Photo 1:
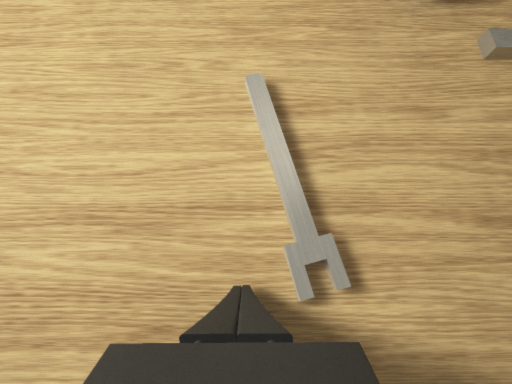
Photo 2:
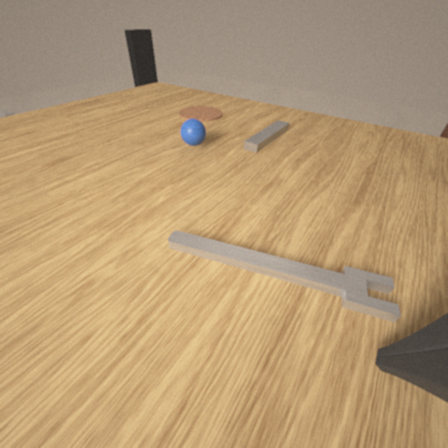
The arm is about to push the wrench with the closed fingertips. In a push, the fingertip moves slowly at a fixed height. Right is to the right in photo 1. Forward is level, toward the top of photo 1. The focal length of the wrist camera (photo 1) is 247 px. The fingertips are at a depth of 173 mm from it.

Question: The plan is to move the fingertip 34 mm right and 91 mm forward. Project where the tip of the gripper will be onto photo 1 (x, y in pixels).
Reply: (285, 170)

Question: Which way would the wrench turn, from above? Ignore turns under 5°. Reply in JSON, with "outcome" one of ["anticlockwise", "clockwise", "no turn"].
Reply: {"outcome": "no turn"}
